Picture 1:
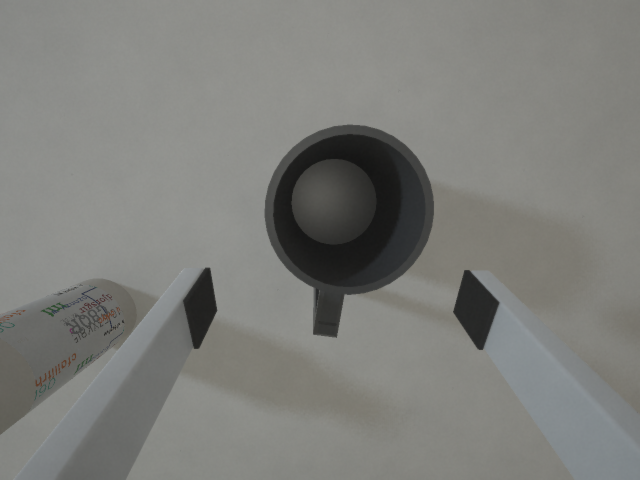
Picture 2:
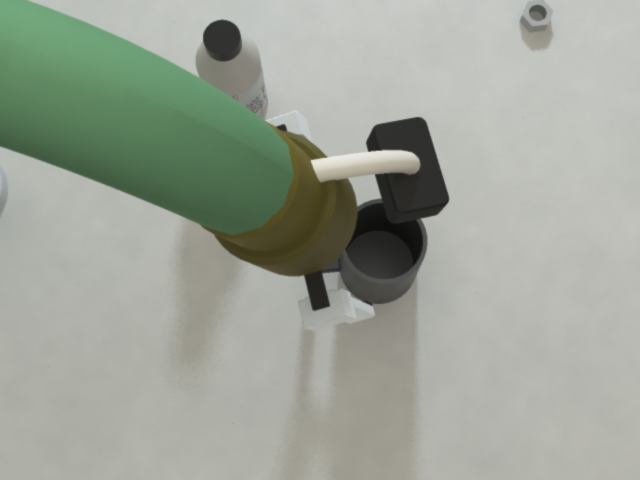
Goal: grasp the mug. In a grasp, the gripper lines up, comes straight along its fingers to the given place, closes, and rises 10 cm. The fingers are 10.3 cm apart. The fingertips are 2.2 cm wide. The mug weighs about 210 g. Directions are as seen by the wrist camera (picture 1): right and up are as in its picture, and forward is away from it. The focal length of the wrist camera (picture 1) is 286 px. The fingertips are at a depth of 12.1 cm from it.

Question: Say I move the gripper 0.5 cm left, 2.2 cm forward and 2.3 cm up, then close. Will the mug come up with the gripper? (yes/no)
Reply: yes

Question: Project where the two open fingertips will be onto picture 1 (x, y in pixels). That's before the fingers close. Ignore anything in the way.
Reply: (220, 236) and (427, 238)

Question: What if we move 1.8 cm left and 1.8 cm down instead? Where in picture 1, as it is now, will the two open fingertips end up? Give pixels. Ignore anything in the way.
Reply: (172, 333) and (416, 334)

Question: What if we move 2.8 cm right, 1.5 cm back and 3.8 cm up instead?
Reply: (275, 193) and (551, 197)

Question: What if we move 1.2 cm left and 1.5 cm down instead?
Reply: (185, 324) and (429, 326)

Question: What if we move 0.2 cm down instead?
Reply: (214, 293) and (457, 295)
